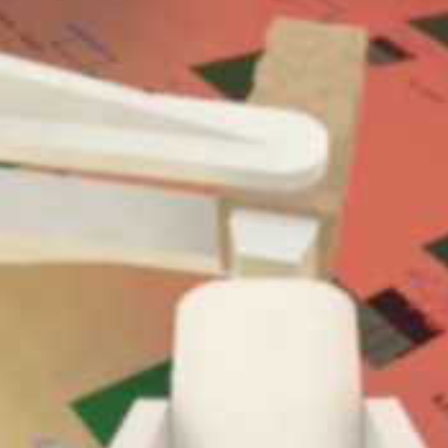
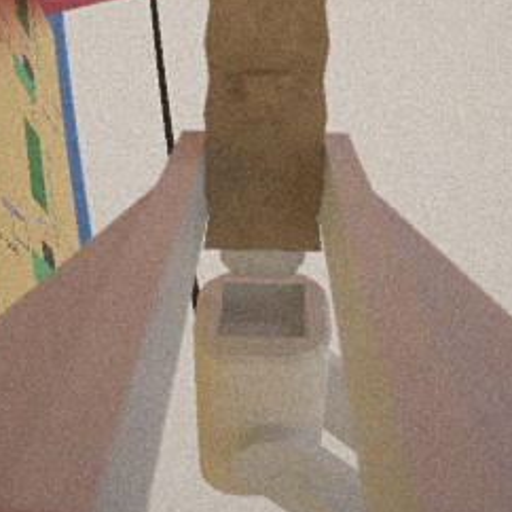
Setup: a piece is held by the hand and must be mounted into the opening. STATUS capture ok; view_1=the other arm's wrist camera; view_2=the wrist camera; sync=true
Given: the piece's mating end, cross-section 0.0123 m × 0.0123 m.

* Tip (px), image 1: [267, 276]
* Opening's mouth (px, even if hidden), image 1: [269, 324]
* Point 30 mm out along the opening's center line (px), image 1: [267, 168]
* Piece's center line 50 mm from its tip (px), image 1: [318, 59]
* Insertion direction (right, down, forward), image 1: [-0.01, 0.78, -0.62]
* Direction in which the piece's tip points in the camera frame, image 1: [-0.20, 0.77, -0.61]
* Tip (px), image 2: [262, 266]
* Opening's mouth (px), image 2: [263, 309]
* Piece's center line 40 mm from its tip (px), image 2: [267, 5]
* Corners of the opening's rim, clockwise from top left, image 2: [221, 282], [305, 283], [308, 337], [216, 336]
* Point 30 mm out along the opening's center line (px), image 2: [266, 142]
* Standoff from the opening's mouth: 9 mm
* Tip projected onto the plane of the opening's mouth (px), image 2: [261, 309]
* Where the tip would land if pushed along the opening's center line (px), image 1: [268, 326]
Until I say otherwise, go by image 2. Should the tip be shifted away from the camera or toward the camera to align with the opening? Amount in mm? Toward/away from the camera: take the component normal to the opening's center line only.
0 mm
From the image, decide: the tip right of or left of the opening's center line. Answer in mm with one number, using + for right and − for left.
0
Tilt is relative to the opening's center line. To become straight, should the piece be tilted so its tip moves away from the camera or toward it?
It should be tilted so its tip moves away from the camera.
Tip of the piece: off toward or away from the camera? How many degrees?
Toward, 11°
